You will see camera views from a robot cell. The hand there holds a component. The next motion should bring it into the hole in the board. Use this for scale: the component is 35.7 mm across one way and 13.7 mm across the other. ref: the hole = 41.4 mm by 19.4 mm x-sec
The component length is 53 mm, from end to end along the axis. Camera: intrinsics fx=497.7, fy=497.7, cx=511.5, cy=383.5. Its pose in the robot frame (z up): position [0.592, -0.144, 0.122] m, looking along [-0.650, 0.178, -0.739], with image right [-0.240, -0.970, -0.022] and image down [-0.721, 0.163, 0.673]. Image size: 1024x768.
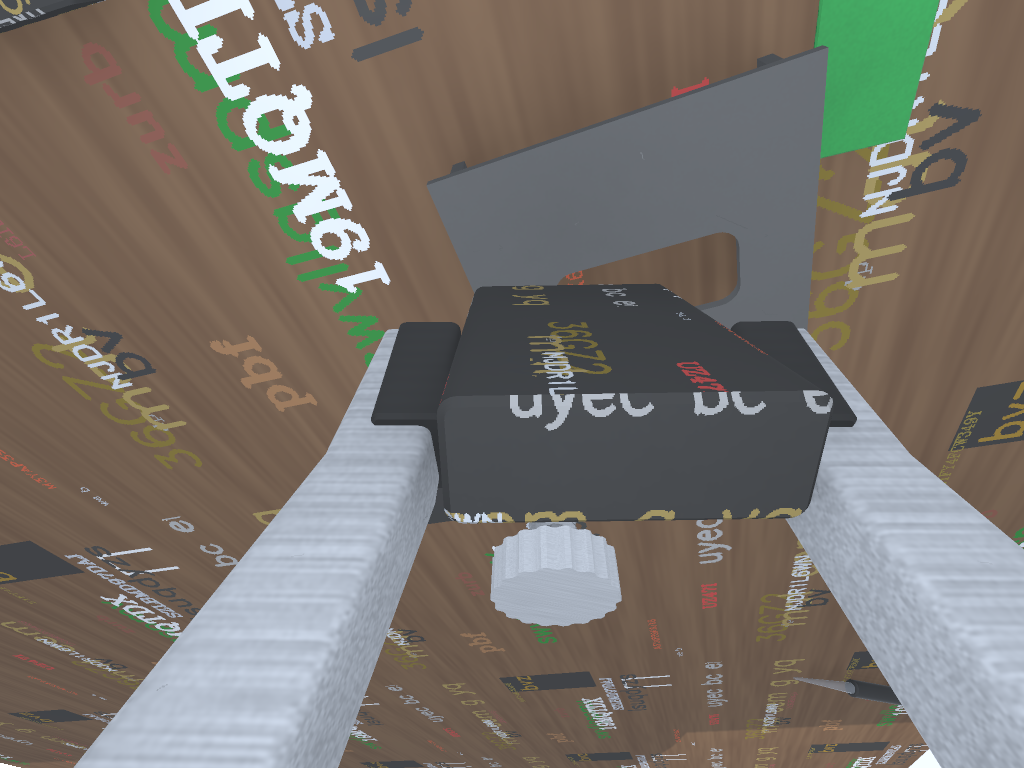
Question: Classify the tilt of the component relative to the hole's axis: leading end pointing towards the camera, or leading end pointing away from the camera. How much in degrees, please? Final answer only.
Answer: 19° away
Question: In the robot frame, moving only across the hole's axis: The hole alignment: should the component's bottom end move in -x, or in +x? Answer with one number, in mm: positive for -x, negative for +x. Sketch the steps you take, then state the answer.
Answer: Move right ≈ 17.1 mm, along [0.08, -1.00, 0.00]
Move away from the camera ≈ 13.6 mm, along [-1.00, -0.08, 0.00]
x: 17.1 × 0.08 + 13.6 × -1.0 = -12.2 mm
Final answer: 12.2
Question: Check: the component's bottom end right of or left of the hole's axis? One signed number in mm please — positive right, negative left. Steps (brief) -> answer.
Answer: Leading end at [568, 320], hole at [647, 289]
Gap along the axis ≈ 23.5 mm
Pushed straight in, it lands at [562, 259]
Its miss has a component of 76.2 px left
Scale that way ≈ 4.45 px/mm
Offset = 76.2 / 4.45 = 17.1 mm
Final answer: -17.1
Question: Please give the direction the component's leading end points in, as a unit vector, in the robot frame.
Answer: [-0.33, 0.11, -0.94]
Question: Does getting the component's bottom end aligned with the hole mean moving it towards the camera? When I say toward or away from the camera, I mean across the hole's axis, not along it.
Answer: No
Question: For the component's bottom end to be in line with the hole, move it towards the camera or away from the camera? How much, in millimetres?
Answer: 13.6 mm away
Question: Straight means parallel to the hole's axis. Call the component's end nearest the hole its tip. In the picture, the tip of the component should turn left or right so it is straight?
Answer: right
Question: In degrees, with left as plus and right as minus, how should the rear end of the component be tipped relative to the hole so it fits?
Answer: +8°
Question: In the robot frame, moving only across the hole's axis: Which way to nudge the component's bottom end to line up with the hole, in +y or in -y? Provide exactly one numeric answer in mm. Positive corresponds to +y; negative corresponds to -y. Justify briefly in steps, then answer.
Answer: Move right ≈ 17.1 mm, along [0.08, -1.00, 0.00]
Move away from the camera ≈ 13.6 mm, along [-1.00, -0.08, 0.00]
y: 17.1 × -1.0 + 13.6 × -0.08 = -18.2 mm
Final answer: -18.2
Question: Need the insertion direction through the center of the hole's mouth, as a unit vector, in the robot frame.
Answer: [0.00, 0.00, -1.00]
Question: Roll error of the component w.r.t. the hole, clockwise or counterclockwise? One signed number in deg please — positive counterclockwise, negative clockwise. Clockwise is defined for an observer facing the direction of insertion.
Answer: -18
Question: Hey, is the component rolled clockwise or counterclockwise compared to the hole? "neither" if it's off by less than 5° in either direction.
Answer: Clockwise
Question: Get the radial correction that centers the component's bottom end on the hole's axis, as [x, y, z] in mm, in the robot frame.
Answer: [-12.2, -18.1, 0.0]
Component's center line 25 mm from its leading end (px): [588, 363]
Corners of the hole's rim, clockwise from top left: [551, 278], [738, 226], [740, 300], [571, 342]
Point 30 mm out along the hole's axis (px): [675, 373]
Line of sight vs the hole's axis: 34°
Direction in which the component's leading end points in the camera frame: [-0.01, -0.37, 0.93]
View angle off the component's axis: 16°
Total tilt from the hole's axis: 21°
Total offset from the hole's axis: 21.8 mm
